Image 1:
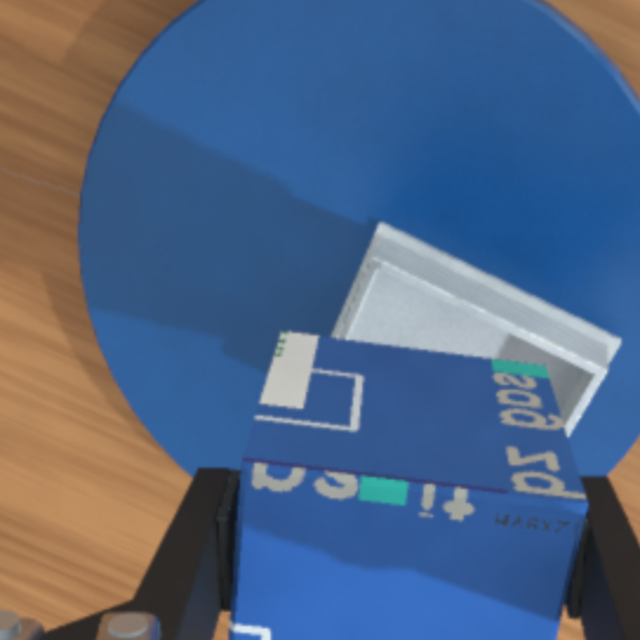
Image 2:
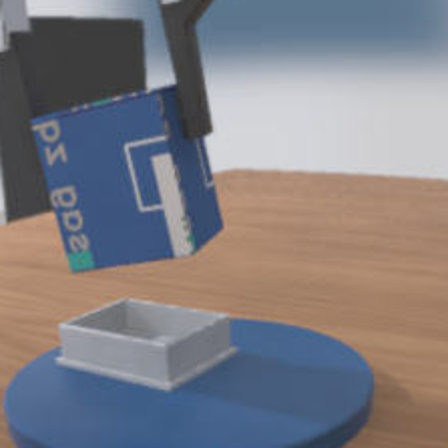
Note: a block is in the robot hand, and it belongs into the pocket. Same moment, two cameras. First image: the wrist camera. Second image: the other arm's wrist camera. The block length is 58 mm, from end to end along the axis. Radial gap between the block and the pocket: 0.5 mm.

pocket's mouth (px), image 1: (449, 393)
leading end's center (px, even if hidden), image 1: (401, 433)
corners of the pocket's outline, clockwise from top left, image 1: (376, 268), (595, 374), (517, 508), (313, 411)
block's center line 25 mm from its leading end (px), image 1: (401, 492)
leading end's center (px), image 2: (149, 251)
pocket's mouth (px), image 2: (143, 319)
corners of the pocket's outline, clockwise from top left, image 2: (64, 323), (125, 299), (222, 315), (165, 343)
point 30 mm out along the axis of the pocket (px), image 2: (137, 243)
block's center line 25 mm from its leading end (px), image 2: (133, 186)
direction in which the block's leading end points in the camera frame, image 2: [0.21, 0.92, 0.34]
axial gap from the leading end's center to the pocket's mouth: 27.8 mm
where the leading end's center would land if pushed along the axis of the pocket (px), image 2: (154, 322)
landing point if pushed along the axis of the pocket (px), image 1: (424, 376)
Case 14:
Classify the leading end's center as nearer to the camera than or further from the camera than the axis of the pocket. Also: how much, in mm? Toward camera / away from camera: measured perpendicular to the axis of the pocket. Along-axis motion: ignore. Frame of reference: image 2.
5.0 mm nearer
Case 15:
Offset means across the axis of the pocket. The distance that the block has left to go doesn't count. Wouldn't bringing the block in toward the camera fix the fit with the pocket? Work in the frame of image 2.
No
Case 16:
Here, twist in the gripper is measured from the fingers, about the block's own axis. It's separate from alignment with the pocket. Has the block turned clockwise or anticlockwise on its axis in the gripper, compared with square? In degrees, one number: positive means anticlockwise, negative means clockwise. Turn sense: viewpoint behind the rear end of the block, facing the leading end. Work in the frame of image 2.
-6.5
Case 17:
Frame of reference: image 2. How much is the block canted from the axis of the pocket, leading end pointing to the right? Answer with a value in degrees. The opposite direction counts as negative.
9.8
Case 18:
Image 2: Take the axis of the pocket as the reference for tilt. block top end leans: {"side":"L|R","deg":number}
{"side":"L","deg":9.8}
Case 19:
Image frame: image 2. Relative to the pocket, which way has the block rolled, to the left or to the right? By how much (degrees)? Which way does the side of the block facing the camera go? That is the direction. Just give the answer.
16.1 deg right
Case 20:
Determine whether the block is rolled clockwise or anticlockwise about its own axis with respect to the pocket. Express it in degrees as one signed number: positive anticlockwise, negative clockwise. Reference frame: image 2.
16.1
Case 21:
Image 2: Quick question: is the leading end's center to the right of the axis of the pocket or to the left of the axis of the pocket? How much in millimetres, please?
4.2 mm right
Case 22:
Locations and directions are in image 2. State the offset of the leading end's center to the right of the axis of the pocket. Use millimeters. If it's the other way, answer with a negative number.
4.2
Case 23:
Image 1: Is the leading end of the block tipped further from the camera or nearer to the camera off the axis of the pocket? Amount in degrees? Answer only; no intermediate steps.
5.2 deg further
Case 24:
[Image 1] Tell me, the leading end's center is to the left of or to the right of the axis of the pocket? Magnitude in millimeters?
6.3 mm left
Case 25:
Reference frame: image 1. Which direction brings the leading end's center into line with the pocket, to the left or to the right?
right
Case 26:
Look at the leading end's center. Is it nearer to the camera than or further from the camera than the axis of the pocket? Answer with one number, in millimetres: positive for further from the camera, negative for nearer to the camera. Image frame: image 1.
-1.7
